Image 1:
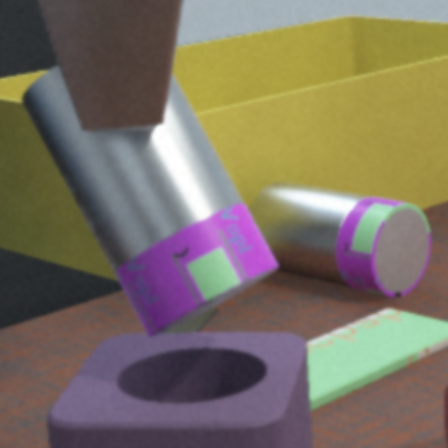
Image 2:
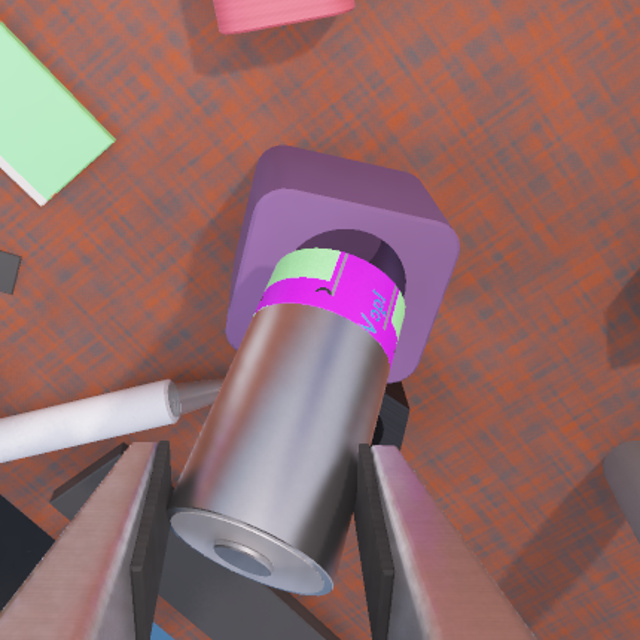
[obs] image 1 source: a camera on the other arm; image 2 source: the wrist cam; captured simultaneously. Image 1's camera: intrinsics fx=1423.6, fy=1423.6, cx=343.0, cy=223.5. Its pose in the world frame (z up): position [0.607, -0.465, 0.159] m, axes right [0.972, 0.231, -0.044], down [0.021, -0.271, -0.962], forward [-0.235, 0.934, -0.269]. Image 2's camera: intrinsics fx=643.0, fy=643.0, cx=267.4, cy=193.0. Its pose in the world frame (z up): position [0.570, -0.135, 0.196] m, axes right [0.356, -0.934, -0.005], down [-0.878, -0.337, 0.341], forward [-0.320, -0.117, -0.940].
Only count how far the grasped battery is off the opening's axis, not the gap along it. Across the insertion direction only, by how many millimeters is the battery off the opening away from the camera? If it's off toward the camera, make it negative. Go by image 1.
+3 mm
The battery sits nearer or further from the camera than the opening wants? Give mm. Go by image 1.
Further, 3 mm.
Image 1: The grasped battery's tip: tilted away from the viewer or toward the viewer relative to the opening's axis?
toward
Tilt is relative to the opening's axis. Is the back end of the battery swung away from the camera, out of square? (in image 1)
Yes
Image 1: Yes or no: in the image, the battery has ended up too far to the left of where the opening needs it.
No
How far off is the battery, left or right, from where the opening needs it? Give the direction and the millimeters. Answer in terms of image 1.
6 mm right
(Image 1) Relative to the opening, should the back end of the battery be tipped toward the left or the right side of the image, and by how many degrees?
Toward the right side, 24 degrees
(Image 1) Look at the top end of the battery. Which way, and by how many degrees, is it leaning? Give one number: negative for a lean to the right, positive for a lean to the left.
+24°
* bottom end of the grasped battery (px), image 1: [214, 302]
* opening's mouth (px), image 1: [192, 374]
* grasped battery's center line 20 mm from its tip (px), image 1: [172, 225]
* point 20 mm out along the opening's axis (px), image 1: [185, 289]
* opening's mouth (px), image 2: [343, 286]
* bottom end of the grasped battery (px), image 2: [337, 293]
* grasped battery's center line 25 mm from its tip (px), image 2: [306, 382]
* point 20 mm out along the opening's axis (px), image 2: [351, 326]
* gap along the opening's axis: 15 mm
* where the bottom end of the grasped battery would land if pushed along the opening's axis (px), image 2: [332, 265]
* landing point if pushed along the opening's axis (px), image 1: [219, 366]
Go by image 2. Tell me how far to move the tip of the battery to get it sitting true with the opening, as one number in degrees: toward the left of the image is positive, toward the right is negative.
25°
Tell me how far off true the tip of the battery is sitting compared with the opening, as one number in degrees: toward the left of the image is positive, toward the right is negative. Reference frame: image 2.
-25°
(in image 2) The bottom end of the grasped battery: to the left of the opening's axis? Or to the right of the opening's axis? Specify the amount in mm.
2 mm left
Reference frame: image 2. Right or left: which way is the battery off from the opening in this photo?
It's off to the left.
